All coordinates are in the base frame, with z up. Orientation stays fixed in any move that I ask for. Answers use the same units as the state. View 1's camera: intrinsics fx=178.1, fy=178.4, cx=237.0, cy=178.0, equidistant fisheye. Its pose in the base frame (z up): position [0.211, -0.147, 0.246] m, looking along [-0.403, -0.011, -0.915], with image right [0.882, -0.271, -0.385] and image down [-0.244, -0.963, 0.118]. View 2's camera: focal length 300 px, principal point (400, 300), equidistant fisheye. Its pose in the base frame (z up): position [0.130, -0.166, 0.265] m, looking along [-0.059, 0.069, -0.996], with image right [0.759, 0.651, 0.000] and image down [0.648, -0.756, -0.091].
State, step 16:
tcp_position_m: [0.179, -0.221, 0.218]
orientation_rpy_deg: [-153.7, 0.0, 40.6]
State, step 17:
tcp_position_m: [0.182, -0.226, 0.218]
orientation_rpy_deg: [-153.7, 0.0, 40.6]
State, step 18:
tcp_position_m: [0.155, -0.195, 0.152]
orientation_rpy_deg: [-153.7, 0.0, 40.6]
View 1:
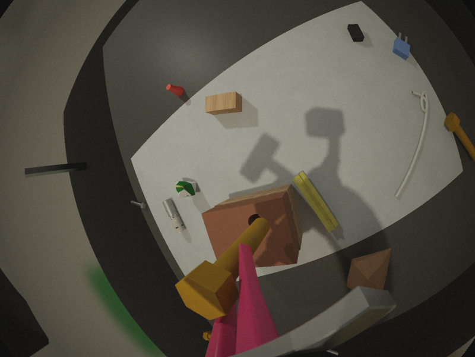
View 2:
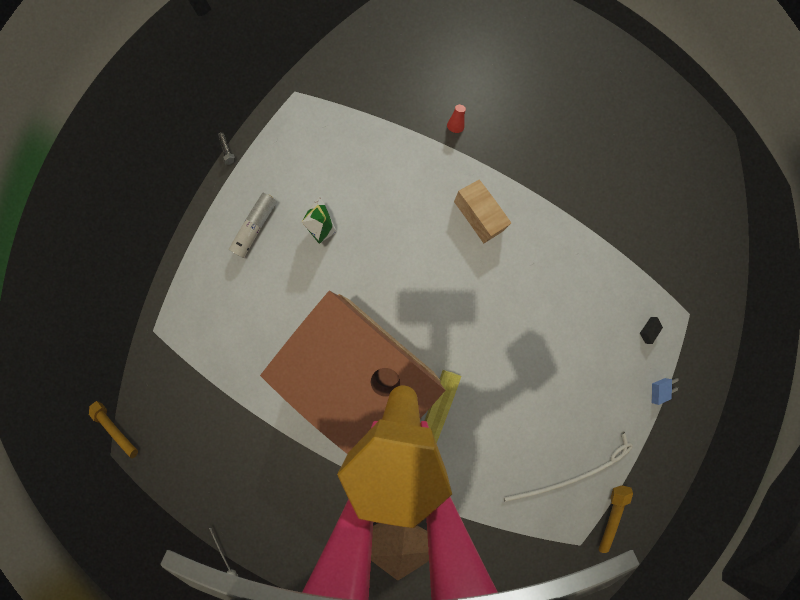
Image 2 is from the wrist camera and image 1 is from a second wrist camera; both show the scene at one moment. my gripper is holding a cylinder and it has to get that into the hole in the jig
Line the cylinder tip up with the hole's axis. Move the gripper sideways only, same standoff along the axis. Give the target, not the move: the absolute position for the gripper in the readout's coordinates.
[0.143, -0.198, 0.152]
